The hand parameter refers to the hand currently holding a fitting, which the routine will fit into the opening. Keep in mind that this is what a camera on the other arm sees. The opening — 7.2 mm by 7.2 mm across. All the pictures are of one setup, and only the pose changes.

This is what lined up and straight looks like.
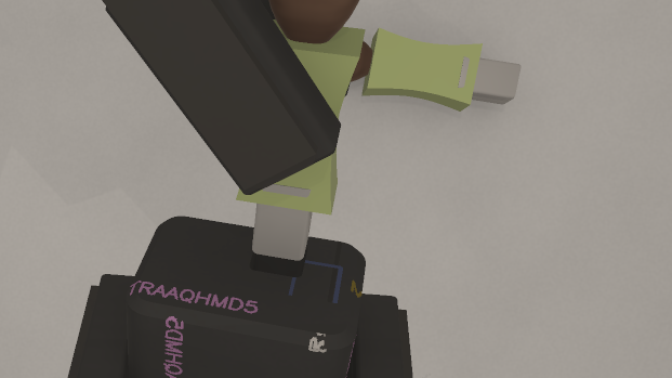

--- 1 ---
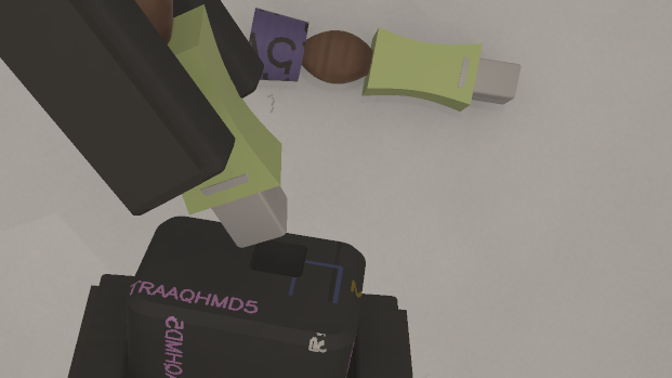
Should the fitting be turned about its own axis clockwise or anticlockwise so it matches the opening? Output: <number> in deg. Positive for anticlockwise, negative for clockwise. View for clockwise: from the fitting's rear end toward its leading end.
-6
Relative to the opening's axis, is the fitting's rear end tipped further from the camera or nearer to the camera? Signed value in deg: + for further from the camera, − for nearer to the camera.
-12
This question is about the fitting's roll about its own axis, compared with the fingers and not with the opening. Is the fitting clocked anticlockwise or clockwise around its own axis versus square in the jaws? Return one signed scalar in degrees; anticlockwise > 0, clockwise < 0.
3
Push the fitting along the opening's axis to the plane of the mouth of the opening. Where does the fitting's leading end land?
(258, 268)
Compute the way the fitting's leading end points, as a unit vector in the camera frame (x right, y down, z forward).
[0.49, 0.57, 0.66]

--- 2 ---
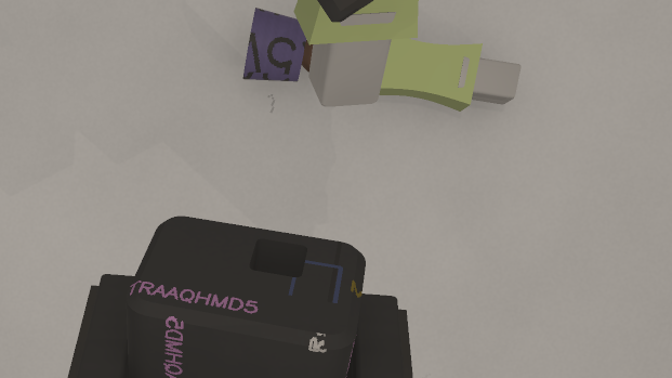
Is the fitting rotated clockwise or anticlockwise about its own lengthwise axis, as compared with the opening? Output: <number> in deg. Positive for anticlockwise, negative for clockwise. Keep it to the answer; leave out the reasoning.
22
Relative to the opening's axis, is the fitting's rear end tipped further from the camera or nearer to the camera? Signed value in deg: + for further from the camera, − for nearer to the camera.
-5
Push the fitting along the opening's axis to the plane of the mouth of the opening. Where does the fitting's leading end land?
(315, 250)
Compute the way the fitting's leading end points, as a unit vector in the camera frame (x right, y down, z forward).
[0.00, 0.67, 0.74]

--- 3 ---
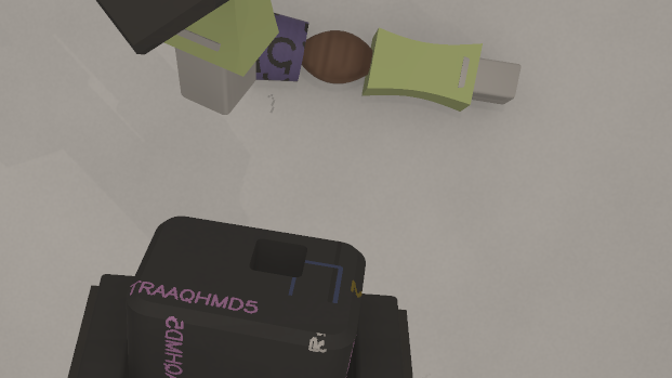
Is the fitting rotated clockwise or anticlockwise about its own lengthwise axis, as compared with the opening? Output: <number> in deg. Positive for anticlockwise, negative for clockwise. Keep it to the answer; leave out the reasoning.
-21
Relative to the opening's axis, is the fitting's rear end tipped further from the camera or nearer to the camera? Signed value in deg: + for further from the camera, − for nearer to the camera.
-20
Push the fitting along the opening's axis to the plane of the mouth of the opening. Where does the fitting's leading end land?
(209, 244)
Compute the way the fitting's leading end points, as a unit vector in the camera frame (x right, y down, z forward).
[0.11, 0.46, 0.88]

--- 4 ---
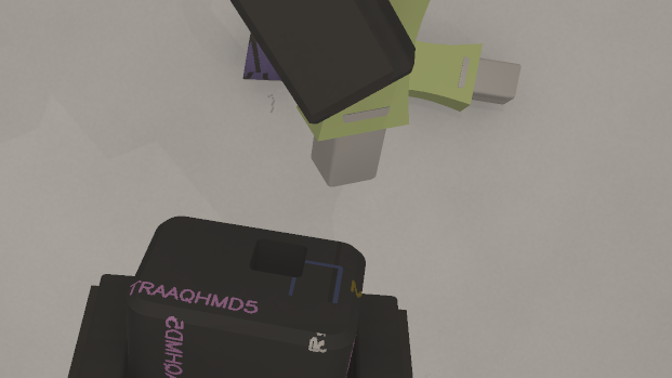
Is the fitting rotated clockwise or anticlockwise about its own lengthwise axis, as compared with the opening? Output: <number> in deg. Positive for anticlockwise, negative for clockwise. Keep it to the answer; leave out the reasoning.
30
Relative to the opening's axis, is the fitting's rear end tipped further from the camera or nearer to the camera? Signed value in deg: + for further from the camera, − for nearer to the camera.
-6
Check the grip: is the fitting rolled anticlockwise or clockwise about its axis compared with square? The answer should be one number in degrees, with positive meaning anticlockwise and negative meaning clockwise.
30
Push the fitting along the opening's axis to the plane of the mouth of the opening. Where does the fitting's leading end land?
(330, 232)
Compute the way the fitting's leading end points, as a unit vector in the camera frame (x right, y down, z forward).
[0.02, 0.65, 0.76]

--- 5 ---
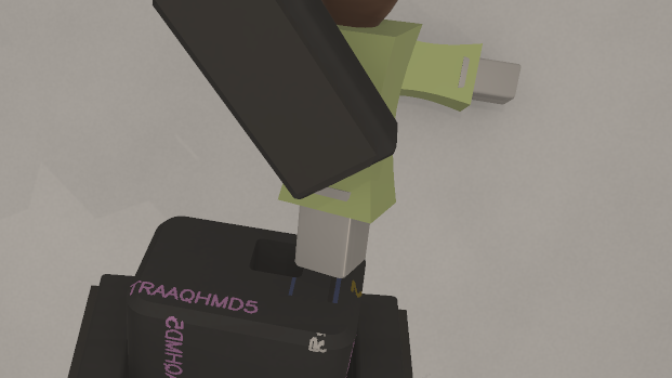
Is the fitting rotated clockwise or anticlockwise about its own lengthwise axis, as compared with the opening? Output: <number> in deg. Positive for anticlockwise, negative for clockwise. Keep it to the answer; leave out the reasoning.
-21
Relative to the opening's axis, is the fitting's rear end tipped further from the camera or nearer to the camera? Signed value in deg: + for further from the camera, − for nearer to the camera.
11
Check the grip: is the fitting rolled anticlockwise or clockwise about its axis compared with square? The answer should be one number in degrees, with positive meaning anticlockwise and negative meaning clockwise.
-22
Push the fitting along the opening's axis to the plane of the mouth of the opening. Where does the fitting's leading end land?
(323, 294)
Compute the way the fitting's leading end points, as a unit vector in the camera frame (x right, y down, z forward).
[0.01, 0.85, 0.52]

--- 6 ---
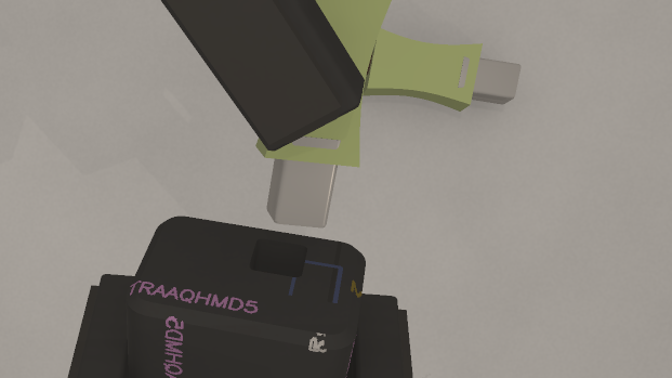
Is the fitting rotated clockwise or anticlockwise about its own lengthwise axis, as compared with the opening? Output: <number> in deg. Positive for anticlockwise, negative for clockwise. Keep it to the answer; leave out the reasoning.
17
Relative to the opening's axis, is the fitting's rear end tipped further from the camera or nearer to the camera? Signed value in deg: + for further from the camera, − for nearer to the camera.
21
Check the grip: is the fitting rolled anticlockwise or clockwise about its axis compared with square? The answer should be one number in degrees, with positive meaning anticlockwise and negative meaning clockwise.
17
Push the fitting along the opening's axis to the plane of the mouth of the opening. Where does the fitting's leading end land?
(289, 259)
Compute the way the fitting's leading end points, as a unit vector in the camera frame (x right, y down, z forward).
[-0.11, 0.92, 0.38]

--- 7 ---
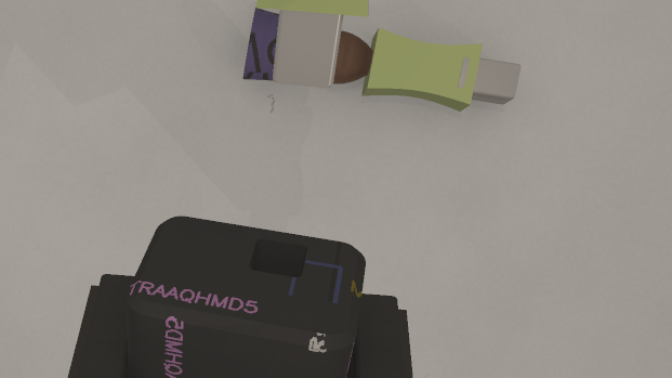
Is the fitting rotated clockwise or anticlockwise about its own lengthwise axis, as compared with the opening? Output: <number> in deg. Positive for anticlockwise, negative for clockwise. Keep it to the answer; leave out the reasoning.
3
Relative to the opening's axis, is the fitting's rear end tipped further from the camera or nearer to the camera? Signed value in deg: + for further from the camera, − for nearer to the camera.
6
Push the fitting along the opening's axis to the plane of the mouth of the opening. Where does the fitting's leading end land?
(280, 249)
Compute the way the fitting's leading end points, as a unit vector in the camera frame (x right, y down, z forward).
[-0.02, 0.80, 0.60]
